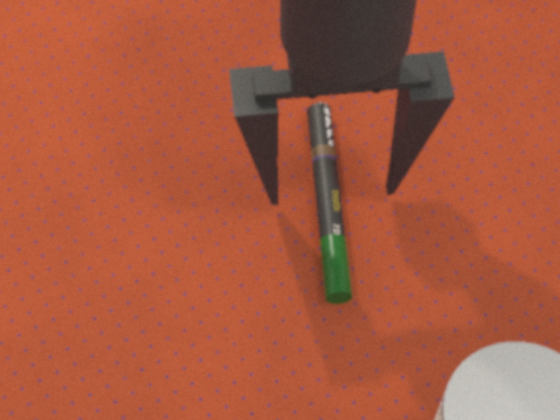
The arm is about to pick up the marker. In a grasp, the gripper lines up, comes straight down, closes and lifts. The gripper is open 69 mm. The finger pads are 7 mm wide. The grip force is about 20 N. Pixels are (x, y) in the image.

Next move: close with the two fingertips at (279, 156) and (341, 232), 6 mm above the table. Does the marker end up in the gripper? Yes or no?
No
